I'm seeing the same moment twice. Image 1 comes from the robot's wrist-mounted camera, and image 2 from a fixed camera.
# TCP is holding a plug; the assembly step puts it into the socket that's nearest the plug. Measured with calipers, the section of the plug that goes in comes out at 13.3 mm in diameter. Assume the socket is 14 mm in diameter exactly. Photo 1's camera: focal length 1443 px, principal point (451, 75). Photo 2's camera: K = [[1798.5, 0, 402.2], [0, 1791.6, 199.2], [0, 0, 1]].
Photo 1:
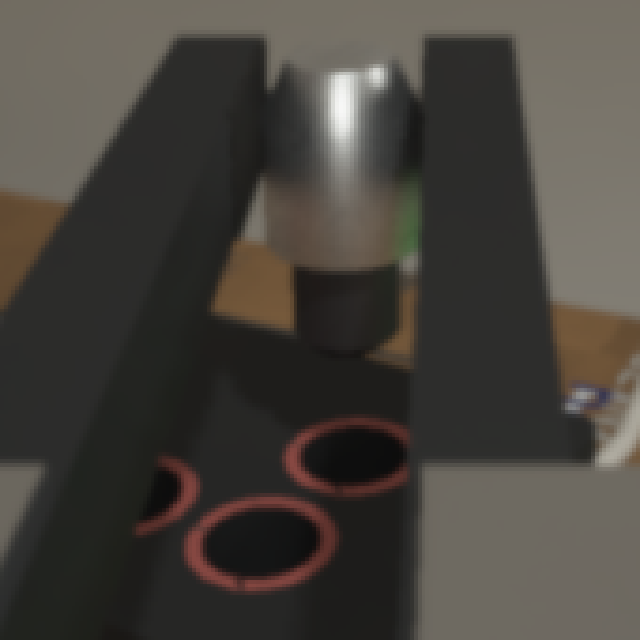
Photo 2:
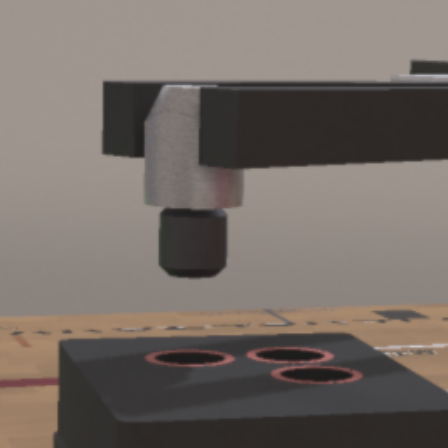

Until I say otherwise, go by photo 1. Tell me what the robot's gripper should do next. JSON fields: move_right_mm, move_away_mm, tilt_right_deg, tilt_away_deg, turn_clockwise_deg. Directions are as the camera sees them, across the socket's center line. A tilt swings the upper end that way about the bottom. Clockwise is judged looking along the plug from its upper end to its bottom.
{"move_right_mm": 0.3, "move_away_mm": 0.0, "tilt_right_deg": 0, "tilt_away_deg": 0, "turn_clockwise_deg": 0}
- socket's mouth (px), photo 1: (353, 455)
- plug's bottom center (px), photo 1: (348, 339)
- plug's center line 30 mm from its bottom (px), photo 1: (342, 111)
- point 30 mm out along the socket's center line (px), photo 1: (347, 240)
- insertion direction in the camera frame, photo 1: [0.00, 0.95, 0.31]
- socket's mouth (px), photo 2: (189, 358)
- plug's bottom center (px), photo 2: (192, 275)
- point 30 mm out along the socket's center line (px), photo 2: (192, 206)
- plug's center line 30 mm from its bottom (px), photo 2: (195, 121)
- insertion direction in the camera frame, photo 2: [-0.03, 1.00, 0.09]
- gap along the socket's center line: 17 mm
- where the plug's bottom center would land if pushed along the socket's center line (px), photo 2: (190, 358)
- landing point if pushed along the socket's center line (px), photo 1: (351, 455)
